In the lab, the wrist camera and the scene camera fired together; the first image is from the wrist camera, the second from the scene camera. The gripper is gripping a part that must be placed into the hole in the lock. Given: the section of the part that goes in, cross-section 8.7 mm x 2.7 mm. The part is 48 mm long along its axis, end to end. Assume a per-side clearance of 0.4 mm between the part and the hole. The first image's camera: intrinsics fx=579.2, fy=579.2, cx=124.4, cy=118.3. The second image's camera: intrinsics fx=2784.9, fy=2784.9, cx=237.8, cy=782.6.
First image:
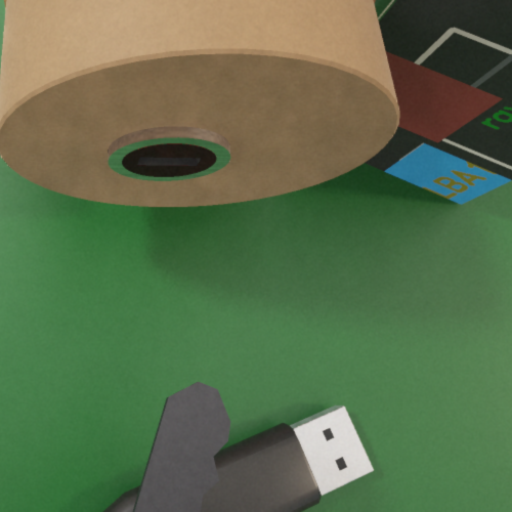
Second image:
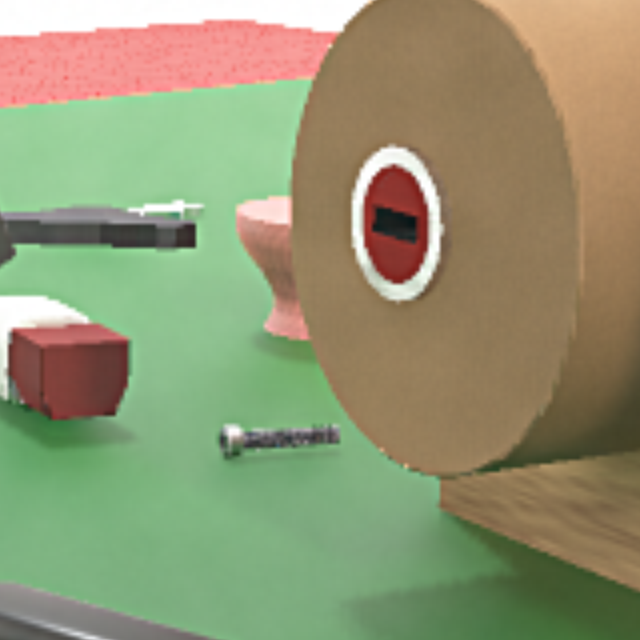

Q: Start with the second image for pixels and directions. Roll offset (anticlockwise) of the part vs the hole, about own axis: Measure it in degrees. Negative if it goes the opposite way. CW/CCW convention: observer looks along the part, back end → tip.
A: 3
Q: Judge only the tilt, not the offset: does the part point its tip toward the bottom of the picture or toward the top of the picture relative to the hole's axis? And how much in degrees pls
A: Down, 6°
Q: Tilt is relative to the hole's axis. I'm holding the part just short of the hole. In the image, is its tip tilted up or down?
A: Down
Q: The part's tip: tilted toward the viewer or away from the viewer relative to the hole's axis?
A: Toward
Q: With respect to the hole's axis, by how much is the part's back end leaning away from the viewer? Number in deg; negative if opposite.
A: 20
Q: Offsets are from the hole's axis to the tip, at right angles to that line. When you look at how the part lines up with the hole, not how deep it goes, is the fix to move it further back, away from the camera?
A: Yes
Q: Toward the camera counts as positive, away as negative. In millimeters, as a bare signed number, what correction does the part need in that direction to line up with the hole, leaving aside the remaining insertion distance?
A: -3.4
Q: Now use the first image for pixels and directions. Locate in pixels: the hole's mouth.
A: x=168, y=161
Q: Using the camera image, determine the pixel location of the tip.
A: x=206, y=386
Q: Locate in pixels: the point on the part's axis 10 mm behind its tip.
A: x=183, y=470
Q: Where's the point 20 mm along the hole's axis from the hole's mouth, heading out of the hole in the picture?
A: x=175, y=294
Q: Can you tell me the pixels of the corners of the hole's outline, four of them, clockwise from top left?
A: x=139, y=156, x=201, y=157, x=196, y=165, x=137, y=165
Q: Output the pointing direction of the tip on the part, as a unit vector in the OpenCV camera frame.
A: [0.34, -0.82, 0.45]
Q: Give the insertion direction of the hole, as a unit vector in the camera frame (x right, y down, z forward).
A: [-0.02, -0.91, 0.42]
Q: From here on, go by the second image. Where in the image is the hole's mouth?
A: x=395, y=224
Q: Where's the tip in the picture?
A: x=194, y=234
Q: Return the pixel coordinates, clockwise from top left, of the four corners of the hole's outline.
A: x=374, y=204, x=418, y=216, x=417, y=245, x=372, y=232
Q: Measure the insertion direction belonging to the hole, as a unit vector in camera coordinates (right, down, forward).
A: [0.84, -0.17, 0.52]
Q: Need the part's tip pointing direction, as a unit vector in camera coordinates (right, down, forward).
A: [0.98, -0.01, 0.21]
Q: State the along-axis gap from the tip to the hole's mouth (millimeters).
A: 31.7 mm
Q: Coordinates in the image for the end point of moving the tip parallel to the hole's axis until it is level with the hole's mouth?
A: x=410, y=216
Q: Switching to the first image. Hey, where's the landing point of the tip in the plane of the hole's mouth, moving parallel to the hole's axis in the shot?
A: x=190, y=158
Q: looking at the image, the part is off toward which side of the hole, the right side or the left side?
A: the right side
